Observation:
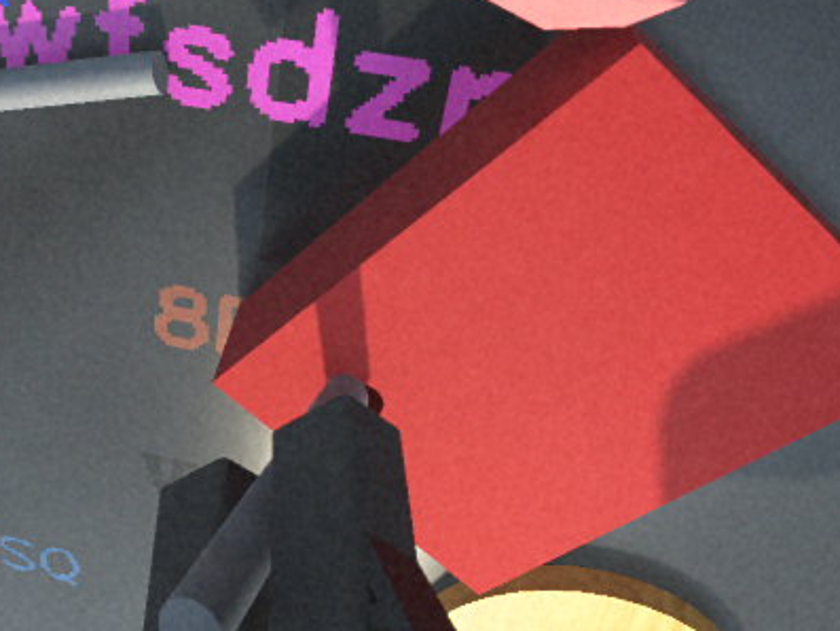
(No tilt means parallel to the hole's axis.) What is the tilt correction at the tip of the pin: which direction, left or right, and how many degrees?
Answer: Left, 12.7°
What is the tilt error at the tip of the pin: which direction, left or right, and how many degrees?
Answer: Right, 12.7°
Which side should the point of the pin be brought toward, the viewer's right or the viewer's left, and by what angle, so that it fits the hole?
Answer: The viewer's left, 12.7°
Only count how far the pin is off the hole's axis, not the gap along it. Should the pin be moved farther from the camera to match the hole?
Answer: Yes
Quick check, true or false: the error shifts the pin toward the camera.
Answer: True
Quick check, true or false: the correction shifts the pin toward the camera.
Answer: False
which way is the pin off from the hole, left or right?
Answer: left
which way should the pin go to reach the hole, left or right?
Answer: right
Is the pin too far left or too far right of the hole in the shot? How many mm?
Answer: Left, 1.7 mm
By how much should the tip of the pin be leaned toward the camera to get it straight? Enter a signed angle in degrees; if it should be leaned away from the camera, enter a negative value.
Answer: 16.8°
